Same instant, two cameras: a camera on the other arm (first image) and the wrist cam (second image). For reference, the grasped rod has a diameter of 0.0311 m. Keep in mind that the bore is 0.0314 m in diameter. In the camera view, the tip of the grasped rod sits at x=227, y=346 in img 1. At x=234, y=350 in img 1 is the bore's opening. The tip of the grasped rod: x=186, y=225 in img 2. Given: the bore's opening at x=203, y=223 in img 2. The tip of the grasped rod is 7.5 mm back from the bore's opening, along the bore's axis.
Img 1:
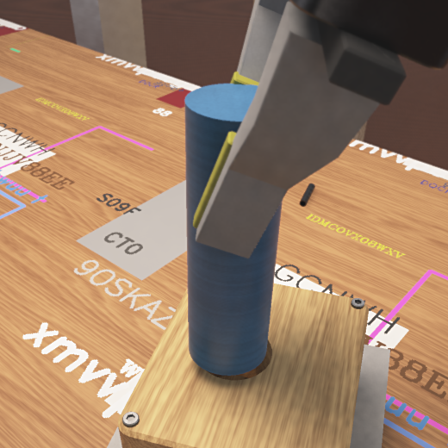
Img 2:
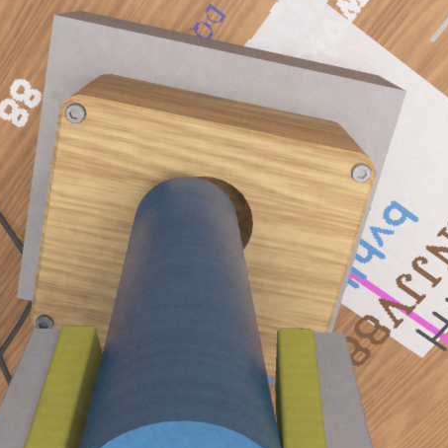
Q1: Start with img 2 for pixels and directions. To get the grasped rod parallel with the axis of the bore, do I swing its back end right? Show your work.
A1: Tip at x=186, y=225
50 mm back along its center line: x=184, y=318
If it were straight, that would be at x=173, y=315
The difference has a component of 11.5 px right
At about 4.57 px/mm, that's 11.5 / 4.57 = 2.5 mm
Its back end leans asin(2.5 / 50) = 3° that way, so its tip points left
Answer: no
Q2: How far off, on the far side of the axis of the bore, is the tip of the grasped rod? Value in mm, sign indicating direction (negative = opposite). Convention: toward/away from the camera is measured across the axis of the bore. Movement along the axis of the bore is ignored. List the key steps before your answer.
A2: Img 2: tip at x=186, y=225, bore at x=203, y=223
Img 1: tip at x=227, y=346, bore at x=234, y=350
Let g be the gap along the axis, d the offset away from img 2's camera, and s the offset to the right in img 2
s ≈ -5.2 mm
In img 2 it looks 0.9 mm out along the axis: 0.39 g + 0.92 d + 0.03 s = 0.9
In img 1 it looks 1.6 mm out along the axis: 0.68 g - 0.11 d + 0.72 s = 1.6
Solving: g = 7.5 mm, d = -2.0 mm
Answer: -2.0
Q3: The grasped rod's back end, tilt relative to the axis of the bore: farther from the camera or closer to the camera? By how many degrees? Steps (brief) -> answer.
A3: Tip at x=186, y=225
50 mm back along its center line: x=184, y=318
If it were straight, that would be at x=173, y=315
The difference has a component of 2.6 px farther from the camera
At about 4.02 px/mm, that's 2.6 / 4.02 = 0.6 mm
Its back end leans asin(0.6 / 50) = 1° that way, so its tip points closer to the camera
Answer: 1 deg farther
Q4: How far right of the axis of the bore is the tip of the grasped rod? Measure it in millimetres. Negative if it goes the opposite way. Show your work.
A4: Tip at x=186, y=225, bore at x=203, y=223
Gap along the axis ≈ 7.5 mm
Pushed straight in, it lands at x=187, y=216
Its miss has a component of 16.4 px left
Scale that way ≈ 3.19 px/mm
Offset = 16.4 / 3.19 = 5.1 mm
Answer: -5.1
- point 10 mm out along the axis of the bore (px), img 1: x=234, y=333
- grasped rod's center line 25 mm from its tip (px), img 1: x=229, y=297
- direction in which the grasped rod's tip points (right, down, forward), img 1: [-0.04, 0.78, 0.62]
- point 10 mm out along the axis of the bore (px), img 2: x=202, y=236
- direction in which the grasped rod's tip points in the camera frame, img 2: [-0.04, -0.30, 0.95]
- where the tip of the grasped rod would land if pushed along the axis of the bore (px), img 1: x=227, y=359
